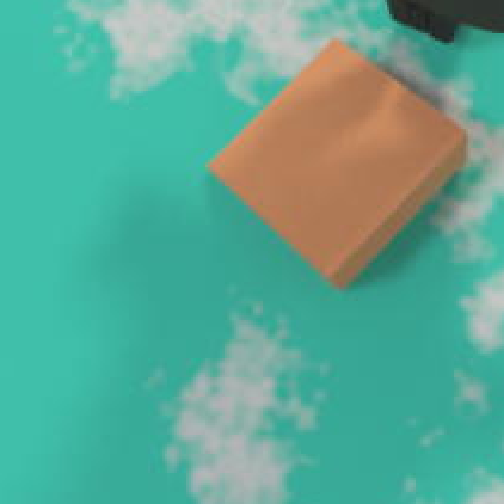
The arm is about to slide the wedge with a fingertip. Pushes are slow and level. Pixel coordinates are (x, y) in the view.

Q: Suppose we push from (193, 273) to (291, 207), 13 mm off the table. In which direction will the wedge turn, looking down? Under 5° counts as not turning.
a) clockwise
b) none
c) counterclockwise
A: b
